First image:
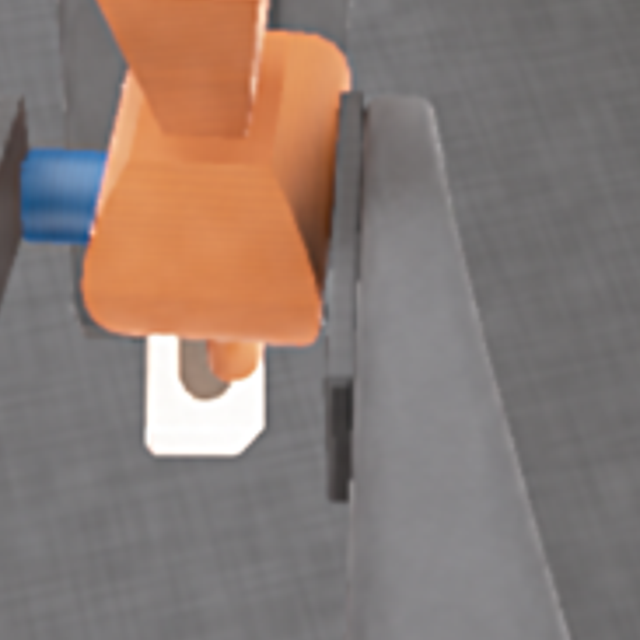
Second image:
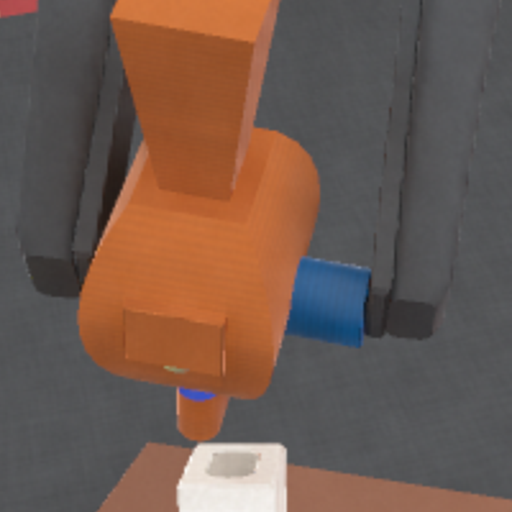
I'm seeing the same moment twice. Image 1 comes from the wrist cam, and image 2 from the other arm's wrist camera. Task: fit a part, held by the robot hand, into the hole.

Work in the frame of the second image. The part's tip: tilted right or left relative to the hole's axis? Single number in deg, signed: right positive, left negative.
-2
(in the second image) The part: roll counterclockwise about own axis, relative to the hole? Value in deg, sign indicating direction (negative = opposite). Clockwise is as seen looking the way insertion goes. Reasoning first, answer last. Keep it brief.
Across its tip, its midline runs from (185, 405) to (224, 412)
Matched to the hole, that would run from (184, 407) to (225, 410)
So it's rolled about 7° clockwise
=> -7
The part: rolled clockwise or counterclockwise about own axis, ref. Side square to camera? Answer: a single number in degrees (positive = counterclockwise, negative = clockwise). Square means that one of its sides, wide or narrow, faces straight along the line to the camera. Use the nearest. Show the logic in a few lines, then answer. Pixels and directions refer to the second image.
Across its tip, its midline runs from (185, 405) to (224, 412)
Square to the camera, that would run from (184, 408) to (225, 409)
So it's rolled about 13° clockwise
=> -13
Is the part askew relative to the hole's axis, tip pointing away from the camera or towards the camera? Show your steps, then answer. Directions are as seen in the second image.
If it were straight, the part would be seen about 75° from end-on
It's seen about 44° from end-on
Its tail end leans 75 - 44 = 31° towards the camera, so its tip points away from the camera
=> Away
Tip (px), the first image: (239, 337)
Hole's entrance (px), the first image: (206, 342)
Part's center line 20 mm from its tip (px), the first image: (219, 160)
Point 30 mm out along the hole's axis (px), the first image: (217, 299)
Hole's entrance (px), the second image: (233, 462)
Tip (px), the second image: (205, 408)
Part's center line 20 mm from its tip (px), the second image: (204, 233)
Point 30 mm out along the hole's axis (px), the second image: (218, 120)
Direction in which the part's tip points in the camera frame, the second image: [-0.10, 0.60, 0.80]
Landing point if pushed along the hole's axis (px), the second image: (207, 462)
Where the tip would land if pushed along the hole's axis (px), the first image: (236, 343)
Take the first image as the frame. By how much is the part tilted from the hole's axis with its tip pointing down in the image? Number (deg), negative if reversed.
31
